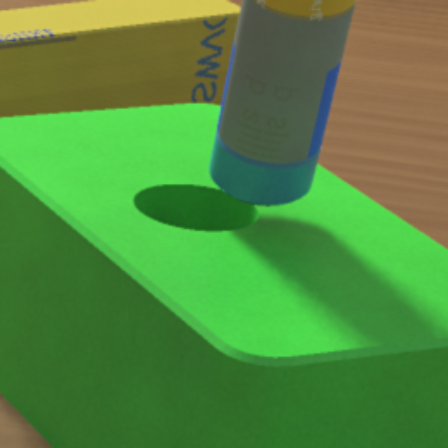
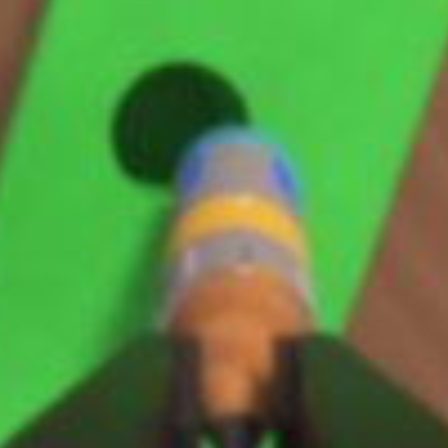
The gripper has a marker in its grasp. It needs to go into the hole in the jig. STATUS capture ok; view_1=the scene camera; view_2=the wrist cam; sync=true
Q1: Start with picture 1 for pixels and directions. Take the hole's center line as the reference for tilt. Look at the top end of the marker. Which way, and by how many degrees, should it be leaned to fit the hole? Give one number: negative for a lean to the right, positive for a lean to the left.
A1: +2°
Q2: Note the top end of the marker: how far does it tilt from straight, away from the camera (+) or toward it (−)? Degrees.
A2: -13°
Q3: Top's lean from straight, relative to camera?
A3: 13° toward the camera.
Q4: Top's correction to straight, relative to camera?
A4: 13° away from the camera.
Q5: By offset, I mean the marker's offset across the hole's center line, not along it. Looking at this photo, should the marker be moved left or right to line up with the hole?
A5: It should be moved left.
